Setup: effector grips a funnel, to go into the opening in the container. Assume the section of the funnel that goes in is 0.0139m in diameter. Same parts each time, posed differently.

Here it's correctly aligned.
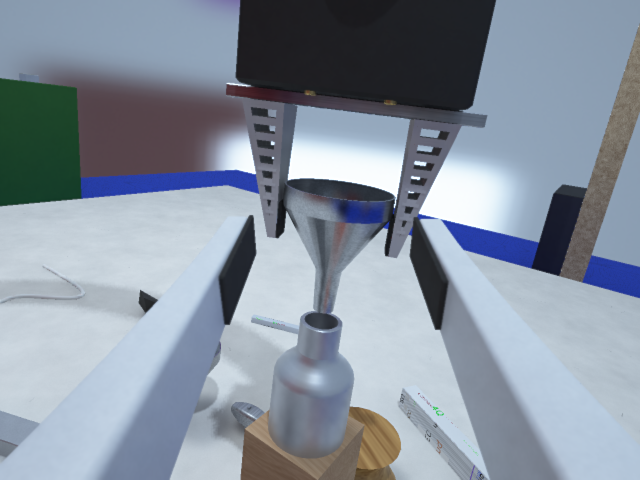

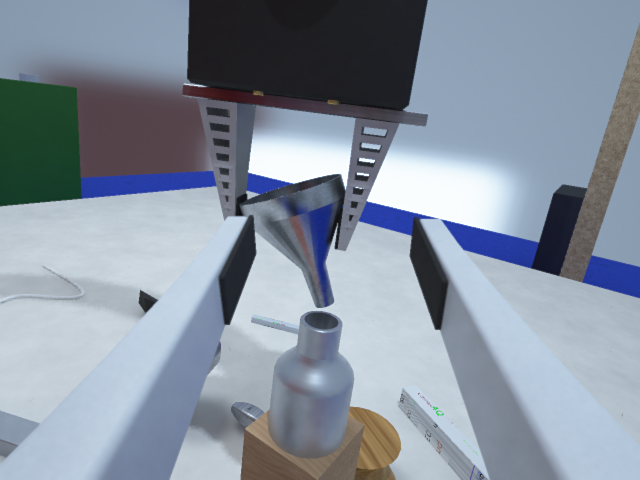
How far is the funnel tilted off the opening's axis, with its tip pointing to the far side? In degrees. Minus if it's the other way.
-2

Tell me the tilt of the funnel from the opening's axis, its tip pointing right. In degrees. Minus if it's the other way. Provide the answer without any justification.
23

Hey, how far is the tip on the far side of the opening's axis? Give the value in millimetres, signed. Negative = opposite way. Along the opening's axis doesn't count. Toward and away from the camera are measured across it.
5

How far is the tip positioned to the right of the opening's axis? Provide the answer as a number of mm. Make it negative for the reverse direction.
0

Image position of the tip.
[324, 303]

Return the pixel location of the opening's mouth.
[321, 320]

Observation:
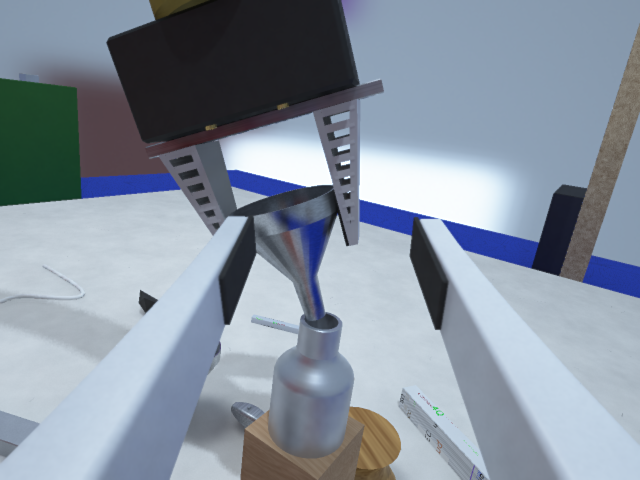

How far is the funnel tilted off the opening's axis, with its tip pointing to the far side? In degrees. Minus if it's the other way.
0

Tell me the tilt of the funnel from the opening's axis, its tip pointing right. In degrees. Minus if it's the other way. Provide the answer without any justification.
22

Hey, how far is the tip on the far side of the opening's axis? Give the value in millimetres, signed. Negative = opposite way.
0

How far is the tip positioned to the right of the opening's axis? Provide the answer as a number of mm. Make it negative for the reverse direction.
-3

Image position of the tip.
[315, 315]

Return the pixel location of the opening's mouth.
[321, 320]

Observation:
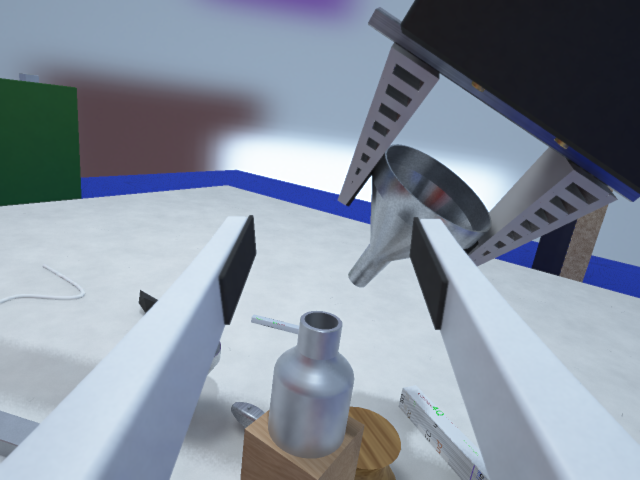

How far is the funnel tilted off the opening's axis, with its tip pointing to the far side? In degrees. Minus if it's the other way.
20

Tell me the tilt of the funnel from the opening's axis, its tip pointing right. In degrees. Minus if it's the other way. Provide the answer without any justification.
-24

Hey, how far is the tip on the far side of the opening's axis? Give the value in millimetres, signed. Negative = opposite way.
-1

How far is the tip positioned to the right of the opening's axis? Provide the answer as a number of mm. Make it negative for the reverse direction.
15

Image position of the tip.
[357, 279]

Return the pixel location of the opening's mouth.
[321, 320]

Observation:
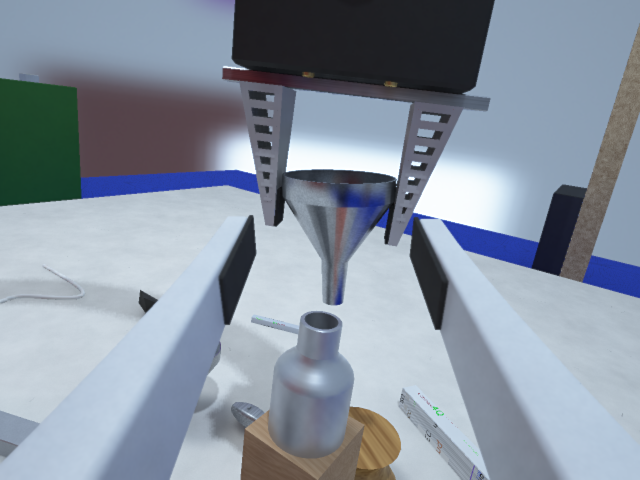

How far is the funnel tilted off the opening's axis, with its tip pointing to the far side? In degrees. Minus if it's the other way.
-1

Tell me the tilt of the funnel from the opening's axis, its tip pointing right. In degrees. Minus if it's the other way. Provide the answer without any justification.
5

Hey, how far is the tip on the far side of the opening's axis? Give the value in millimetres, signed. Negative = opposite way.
-3

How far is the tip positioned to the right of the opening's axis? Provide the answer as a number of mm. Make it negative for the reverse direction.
5

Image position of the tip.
[332, 300]

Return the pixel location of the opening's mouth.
[321, 320]

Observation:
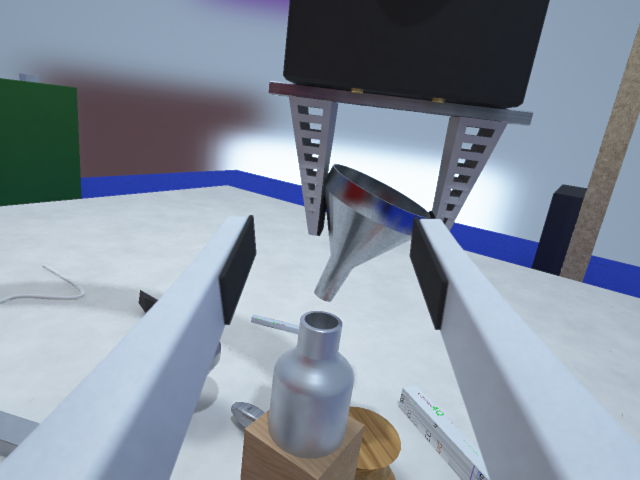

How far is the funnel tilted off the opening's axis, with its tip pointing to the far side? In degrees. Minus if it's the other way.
2

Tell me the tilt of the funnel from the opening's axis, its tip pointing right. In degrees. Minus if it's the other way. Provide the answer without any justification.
-19

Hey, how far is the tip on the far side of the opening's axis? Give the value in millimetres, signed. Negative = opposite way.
4

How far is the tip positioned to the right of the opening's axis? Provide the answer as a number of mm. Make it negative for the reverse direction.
-1

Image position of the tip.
[323, 295]

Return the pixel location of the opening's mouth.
[321, 320]

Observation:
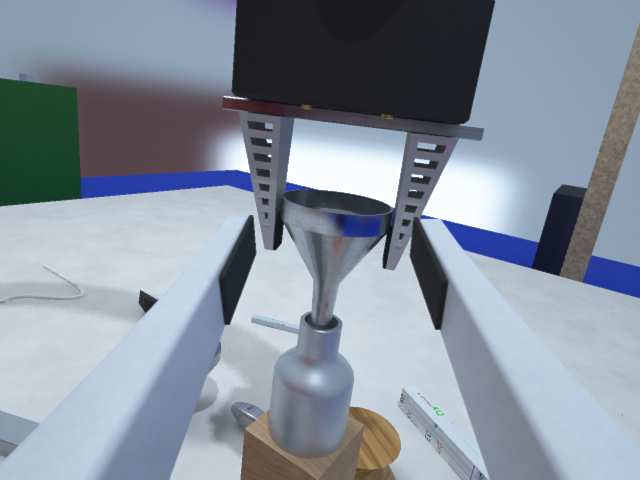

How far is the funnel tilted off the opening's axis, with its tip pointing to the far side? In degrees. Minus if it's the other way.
0

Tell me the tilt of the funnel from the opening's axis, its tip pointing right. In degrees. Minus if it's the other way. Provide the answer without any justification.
0

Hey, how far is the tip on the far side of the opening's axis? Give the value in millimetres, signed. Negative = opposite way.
-2

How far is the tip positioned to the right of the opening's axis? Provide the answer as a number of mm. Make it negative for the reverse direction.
0

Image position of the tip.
[321, 320]

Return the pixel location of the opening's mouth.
[321, 320]

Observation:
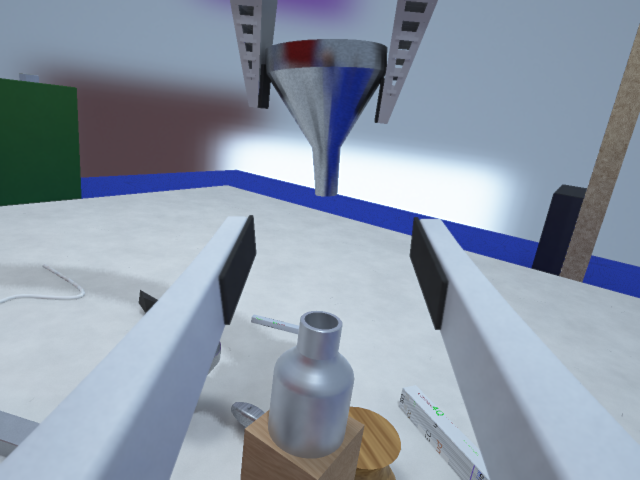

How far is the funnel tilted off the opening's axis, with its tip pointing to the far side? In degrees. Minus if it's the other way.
0

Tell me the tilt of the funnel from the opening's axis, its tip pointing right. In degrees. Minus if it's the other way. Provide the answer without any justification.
8

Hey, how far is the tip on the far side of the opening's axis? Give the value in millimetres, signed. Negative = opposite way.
0

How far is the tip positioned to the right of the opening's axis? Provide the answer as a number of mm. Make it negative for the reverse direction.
-6

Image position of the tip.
[326, 194]

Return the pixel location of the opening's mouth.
[321, 320]
